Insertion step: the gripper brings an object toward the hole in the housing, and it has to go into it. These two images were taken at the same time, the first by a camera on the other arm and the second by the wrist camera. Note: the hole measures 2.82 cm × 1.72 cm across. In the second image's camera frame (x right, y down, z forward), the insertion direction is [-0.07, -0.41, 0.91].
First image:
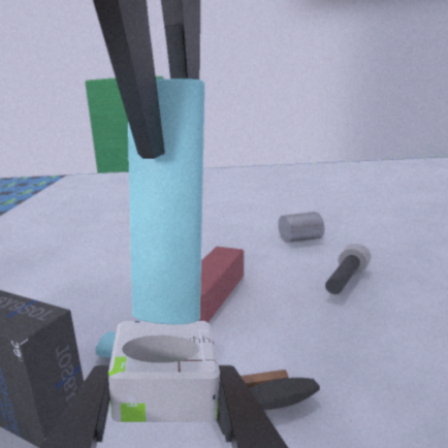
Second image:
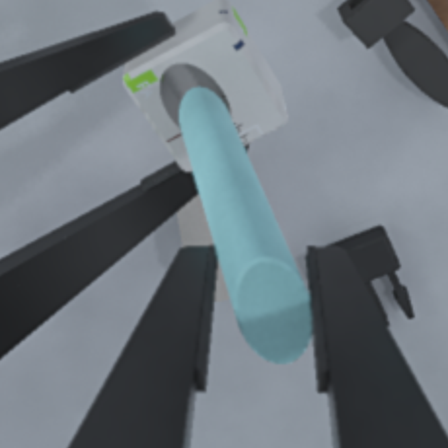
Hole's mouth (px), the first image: (160, 348)
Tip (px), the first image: (165, 317)
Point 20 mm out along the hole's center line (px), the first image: (160, 299)
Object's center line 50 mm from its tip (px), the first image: (165, 174)
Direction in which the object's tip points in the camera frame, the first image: [0.00, 0.97, 0.25]
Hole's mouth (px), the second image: (196, 104)
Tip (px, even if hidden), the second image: (206, 126)
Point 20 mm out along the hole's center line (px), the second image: (197, 141)
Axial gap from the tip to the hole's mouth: 11.8 mm
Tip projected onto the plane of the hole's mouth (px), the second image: (205, 105)
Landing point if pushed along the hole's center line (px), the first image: (165, 344)

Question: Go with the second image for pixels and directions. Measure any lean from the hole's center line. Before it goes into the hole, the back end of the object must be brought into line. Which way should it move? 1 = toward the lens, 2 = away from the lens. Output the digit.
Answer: 2

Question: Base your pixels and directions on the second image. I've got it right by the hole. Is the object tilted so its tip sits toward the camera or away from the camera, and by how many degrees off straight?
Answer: Tip away from the camera, 4°

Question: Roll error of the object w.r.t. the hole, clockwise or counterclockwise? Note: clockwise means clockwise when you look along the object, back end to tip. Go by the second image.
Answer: Clockwise

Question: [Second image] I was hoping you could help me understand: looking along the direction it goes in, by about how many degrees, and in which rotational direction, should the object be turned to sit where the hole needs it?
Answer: 13° counterclockwise

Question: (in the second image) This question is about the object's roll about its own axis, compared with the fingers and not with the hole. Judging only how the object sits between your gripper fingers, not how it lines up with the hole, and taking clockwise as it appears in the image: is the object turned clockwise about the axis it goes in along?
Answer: No

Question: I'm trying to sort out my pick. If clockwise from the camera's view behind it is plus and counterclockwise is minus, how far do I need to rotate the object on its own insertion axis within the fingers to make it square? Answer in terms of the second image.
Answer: 16°

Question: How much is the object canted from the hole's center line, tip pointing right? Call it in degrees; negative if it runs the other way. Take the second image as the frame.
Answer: -8

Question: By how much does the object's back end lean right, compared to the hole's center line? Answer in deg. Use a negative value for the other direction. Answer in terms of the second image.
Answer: +8

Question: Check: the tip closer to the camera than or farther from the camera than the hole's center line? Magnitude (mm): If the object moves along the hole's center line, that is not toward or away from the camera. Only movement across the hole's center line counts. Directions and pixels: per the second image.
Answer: Farther, 0.6 mm

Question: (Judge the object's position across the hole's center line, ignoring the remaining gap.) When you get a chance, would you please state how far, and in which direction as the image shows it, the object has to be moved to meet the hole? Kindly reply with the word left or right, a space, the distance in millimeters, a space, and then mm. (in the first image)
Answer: left 1.8 mm

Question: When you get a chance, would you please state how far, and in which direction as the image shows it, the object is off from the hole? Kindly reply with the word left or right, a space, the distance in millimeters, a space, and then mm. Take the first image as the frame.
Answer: right 1.8 mm
